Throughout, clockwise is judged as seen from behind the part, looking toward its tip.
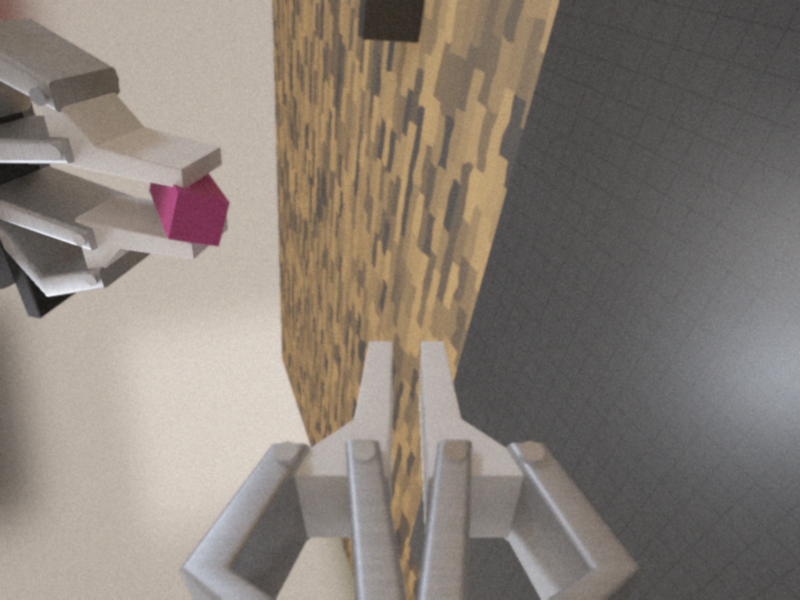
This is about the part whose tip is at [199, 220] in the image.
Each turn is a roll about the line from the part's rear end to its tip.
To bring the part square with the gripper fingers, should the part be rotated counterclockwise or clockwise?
clockwise
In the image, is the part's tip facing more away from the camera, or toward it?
toward
